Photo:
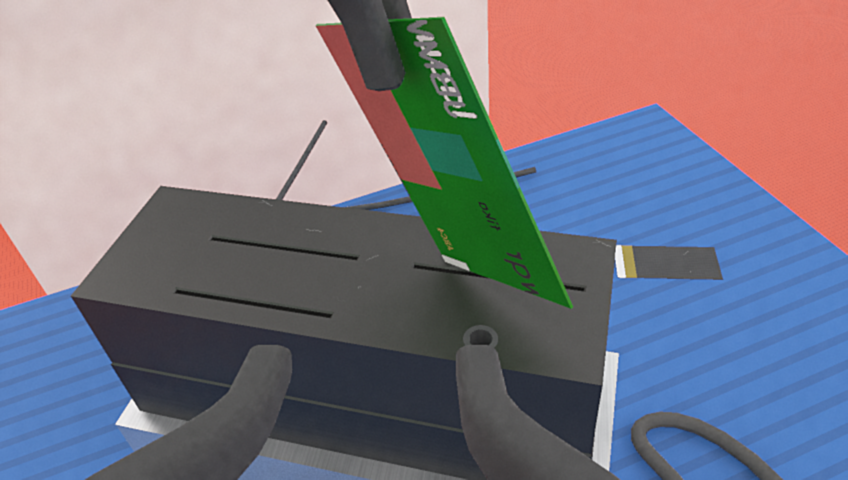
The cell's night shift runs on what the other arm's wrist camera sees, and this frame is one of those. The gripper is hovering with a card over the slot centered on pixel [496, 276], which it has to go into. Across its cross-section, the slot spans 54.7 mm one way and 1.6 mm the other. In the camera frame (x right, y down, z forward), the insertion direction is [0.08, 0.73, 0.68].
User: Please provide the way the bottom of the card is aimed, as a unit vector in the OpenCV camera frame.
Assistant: [0.42, 0.74, 0.52]

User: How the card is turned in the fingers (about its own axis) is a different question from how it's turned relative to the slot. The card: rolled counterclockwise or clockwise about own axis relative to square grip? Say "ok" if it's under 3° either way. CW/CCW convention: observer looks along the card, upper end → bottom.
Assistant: clockwise

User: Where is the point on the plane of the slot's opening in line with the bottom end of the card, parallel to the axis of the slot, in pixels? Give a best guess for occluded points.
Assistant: (503, 302)

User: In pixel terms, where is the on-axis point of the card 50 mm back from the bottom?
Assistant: (434, 145)

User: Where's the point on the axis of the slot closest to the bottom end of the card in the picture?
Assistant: (496, 256)

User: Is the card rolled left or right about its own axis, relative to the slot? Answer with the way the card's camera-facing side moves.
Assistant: left

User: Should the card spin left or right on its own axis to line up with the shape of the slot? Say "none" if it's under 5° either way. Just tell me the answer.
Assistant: right

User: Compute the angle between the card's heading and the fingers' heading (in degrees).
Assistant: 10°

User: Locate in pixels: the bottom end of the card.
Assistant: (503, 282)

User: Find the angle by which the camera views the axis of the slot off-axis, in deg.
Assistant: 43°

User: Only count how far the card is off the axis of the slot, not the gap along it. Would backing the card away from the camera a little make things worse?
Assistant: No

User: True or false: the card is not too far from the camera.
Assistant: True

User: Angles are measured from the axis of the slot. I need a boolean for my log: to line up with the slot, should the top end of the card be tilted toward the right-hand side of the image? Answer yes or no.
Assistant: yes

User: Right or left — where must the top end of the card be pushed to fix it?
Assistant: It must be pushed to the right.

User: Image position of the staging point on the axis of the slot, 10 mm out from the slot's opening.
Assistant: (496, 254)

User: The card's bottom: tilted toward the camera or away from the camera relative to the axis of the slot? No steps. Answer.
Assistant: toward

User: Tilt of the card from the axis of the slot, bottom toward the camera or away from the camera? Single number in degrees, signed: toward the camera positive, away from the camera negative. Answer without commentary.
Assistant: 6

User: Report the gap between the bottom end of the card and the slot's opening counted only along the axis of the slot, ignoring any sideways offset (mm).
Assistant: 9 mm

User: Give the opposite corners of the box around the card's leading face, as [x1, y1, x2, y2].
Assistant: [448, 261, 569, 308]

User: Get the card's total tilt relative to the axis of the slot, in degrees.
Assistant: 22°
